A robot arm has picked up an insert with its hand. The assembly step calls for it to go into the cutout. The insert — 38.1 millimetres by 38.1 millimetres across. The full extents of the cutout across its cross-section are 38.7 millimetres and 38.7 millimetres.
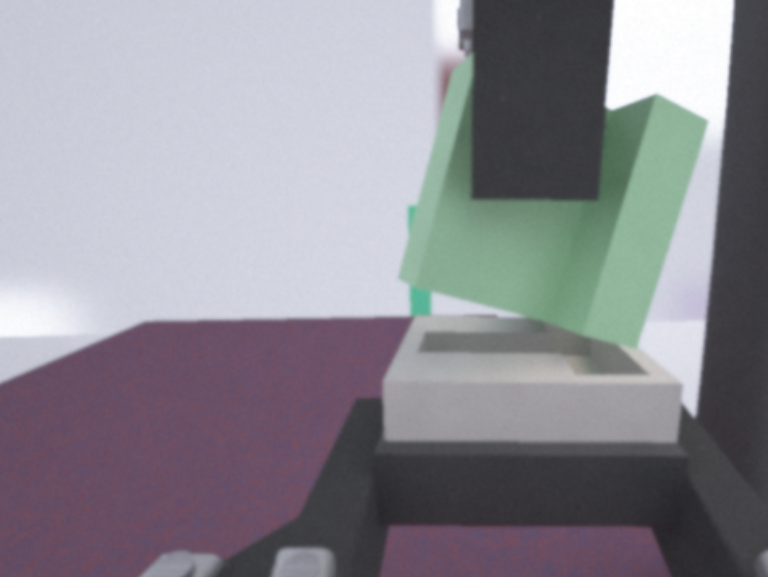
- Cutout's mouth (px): (518, 342)
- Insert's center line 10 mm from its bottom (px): (512, 257)
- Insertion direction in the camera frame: [-0.01, 0.97, 0.24]
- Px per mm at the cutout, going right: 5.1
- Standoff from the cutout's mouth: 0.7 cm
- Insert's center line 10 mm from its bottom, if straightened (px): (499, 255)
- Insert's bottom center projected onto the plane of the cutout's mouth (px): (497, 341)
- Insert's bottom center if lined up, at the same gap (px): (519, 307)
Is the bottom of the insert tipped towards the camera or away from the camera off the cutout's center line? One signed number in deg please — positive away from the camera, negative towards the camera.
-9
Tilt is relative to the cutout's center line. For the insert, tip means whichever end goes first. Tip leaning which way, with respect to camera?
Toward the camera.
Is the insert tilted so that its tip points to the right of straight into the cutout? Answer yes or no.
no
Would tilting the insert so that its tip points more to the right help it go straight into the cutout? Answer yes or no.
yes
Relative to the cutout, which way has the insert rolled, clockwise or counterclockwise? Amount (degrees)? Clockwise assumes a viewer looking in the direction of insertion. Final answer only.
19 degrees counterclockwise
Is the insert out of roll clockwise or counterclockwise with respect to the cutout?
Counterclockwise
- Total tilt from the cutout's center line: 17 degrees
